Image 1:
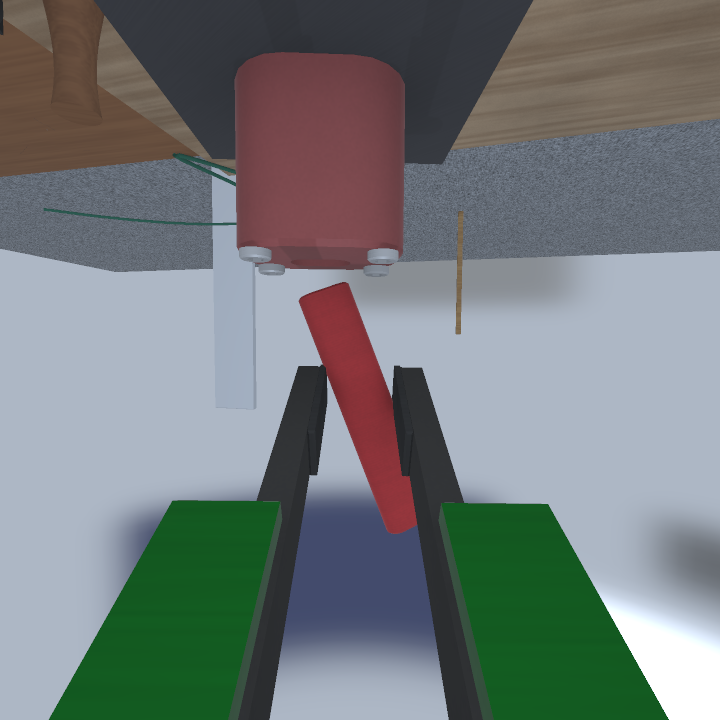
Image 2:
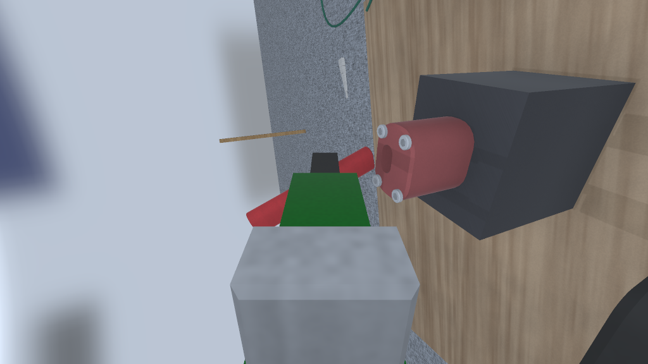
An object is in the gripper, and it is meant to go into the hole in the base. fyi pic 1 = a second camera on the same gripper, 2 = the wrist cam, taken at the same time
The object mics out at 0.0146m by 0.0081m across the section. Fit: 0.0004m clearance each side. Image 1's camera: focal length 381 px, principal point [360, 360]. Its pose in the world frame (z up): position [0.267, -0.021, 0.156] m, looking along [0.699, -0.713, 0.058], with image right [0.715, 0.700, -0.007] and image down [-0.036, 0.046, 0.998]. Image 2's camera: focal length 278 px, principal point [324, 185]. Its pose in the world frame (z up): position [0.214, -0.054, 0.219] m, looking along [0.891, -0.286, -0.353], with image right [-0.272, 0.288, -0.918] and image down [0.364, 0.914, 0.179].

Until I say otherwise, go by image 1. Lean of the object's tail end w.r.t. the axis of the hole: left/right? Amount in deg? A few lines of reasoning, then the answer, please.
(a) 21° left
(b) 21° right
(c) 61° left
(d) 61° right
Tip at [322, 290]
50 mm back along its center line: [387, 459]
If it were straight, that would be at [322, 471]
The difference has a component of 64.1 px right
At about 3.57 px/mm, that's 64.1 / 3.57 = 18.0 mm
Its tail end leans asin(18.0 / 50) = 21° that way, so its tip points left
Answer: b
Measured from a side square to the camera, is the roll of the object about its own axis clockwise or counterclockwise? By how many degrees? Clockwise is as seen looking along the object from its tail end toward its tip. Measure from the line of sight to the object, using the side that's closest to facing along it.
12° clockwise
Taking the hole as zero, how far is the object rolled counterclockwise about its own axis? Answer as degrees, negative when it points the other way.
-12
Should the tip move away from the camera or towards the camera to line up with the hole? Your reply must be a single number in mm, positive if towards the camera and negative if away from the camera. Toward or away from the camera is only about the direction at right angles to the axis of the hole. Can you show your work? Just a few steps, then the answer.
Image 1: tip at [322, 290], hole at [320, 263]
Image 2: tip at [370, 157], hole at [386, 159]
Let g be the gap along the axis, d the offset away from image 1's camera, and s the offset to the right in image 1
s ≈ 0.6 mm
In image 1 it looks 7.2 mm out along the axis: 0.98 g + 0.19 d = 7.2
In image 2 it looks -2.4 mm across the axis (down is positive): -0.5 d + 0.87 s = -2.4
Solving: g = 6.2 mm, d = 5.8 mm
Answer: 5.8
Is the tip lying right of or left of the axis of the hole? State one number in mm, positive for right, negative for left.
0.6
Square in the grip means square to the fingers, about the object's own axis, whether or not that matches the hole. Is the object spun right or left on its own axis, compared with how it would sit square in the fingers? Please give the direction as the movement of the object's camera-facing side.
Right
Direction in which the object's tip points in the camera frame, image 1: [-0.35, -0.93, -0.06]
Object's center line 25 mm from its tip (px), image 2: [329, 180]
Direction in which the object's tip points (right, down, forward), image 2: [0.85, -0.49, 0.17]
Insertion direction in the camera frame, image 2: [0.92, -0.18, 0.35]
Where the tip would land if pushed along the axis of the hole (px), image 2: [380, 155]
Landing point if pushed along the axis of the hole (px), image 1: [322, 267]
